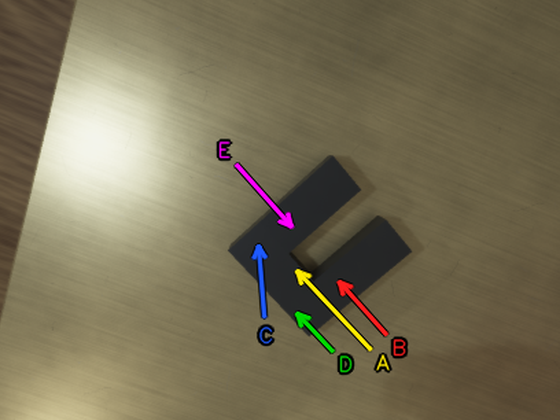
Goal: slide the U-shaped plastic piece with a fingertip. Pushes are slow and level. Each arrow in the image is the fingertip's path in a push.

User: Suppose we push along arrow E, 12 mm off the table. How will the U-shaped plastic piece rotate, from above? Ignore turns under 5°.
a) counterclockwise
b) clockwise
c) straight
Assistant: c
